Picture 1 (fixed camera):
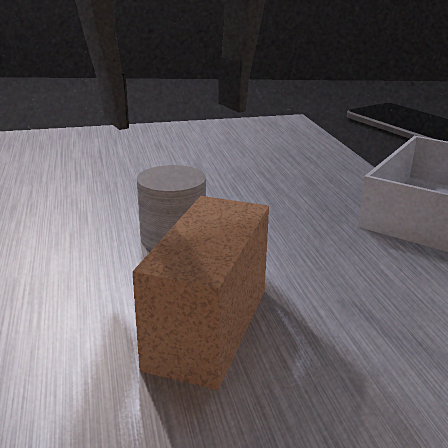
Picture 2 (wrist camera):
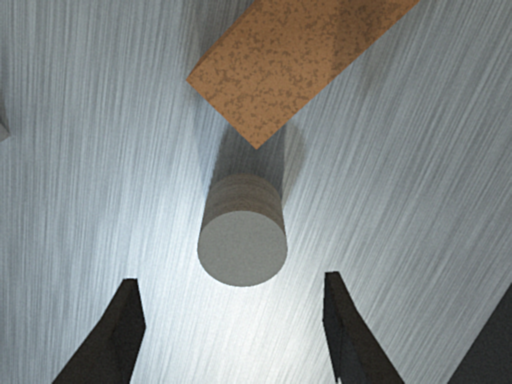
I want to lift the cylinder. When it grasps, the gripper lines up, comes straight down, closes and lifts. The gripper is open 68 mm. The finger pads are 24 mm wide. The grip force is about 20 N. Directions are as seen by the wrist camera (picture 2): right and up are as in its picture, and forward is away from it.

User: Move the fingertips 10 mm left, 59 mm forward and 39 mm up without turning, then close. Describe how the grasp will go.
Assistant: It's held firmly, and lifts cleanly.

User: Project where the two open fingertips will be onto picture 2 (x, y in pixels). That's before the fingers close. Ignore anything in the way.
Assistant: [152, 197] and [284, 192]

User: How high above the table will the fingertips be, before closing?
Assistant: 11 mm
